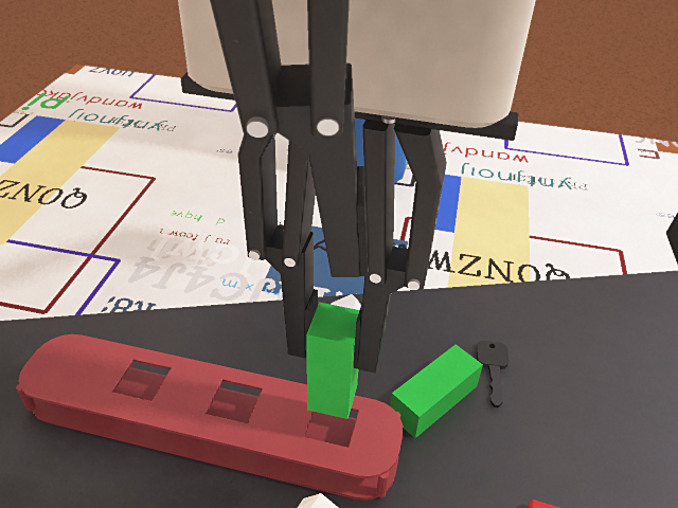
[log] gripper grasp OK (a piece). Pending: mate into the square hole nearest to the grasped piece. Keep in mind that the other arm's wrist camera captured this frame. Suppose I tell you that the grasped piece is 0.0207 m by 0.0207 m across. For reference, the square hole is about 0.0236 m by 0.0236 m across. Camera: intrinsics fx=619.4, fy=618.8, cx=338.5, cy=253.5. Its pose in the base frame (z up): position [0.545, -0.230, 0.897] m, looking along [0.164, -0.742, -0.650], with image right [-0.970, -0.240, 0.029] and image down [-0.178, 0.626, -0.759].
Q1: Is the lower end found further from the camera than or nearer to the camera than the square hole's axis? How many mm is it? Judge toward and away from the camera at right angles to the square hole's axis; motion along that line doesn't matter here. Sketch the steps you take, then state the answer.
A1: Lower end at [332, 397], square hole at [331, 422]
Gap along the axis ≈ 22.4 mm
Pushed straight in, it lands at [331, 423]
Its miss has a component of 0.8 px nearer to the camera
Scale that way ≈ 1.62 px/mm
Offset = 0.8 / 1.62 = 0.5 mm
Answer: 0.5 mm nearer
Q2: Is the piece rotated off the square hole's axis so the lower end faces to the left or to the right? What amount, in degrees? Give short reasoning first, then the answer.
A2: Lower end at [332, 397]
50 mm back along its center line: [335, 330]
If it were straight, that would be at [335, 330]
The difference has a component of 0.0 px to the left
At about 2.21 px/mm, that's 0.0 / 2.21 = 0.0 mm
Its back end leans asin(0.0 / 50) = 0° that way
Answer: 0°
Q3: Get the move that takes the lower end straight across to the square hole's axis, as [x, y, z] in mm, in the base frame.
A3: [0.0, -0.5, 0.0]
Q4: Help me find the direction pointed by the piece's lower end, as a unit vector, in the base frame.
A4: [0.00, 0.00, -1.00]
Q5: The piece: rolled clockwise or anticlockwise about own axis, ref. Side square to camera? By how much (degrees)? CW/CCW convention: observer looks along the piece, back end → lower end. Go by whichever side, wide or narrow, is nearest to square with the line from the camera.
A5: 13° clockwise
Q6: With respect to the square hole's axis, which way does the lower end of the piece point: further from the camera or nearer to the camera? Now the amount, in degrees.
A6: 0°
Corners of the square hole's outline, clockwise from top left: [316, 399], [358, 409], [348, 447], [304, 436]
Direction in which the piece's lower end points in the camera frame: [-0.03, 0.76, 0.65]
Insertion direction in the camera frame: [-0.03, 0.76, 0.65]
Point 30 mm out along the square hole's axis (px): [333, 387]
